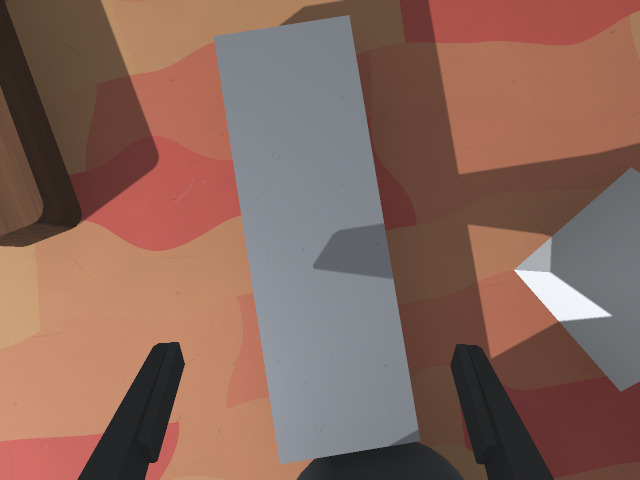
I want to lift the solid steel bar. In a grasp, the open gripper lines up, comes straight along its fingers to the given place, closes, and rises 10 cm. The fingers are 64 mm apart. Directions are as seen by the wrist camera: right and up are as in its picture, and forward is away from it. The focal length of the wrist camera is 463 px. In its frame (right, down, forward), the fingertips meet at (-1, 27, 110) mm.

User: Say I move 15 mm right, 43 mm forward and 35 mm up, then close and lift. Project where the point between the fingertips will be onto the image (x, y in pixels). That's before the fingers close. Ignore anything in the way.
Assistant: (363, 215)

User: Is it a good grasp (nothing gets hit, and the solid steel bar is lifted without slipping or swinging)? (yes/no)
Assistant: no
